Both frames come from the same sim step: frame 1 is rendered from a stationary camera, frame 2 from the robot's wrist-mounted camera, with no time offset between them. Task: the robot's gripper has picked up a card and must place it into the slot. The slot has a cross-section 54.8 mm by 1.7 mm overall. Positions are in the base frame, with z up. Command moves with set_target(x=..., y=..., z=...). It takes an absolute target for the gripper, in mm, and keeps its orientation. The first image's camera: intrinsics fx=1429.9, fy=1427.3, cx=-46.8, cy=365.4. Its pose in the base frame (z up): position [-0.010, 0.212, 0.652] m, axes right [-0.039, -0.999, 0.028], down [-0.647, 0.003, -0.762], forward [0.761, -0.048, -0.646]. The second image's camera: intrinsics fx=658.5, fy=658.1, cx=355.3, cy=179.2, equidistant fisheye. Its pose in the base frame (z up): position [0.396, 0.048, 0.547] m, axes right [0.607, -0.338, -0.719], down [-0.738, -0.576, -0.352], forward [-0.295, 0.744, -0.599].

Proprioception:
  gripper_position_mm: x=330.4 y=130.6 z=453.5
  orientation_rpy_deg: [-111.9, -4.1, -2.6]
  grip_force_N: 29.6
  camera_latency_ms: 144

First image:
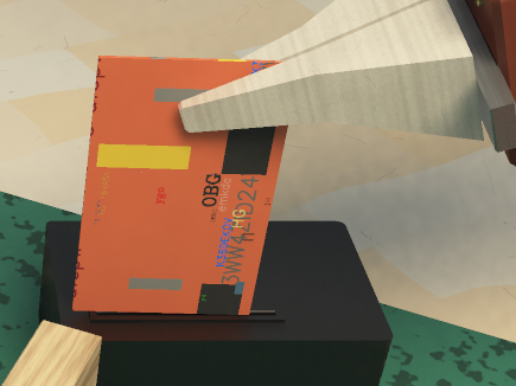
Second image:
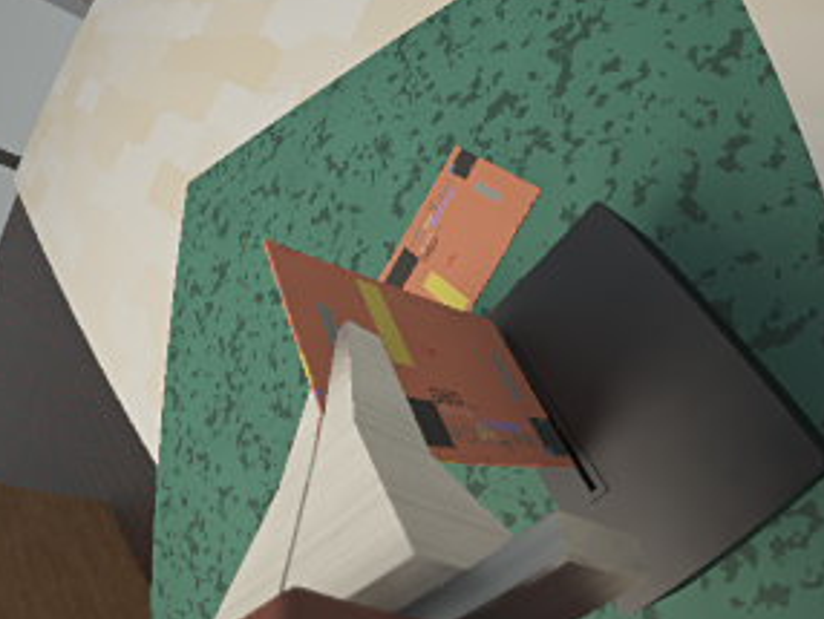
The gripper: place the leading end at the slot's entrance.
set_target(x=330.2, y=122.6, z=453.3)

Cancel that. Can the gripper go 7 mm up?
set_target(x=330.4, y=130.6, z=460.5)
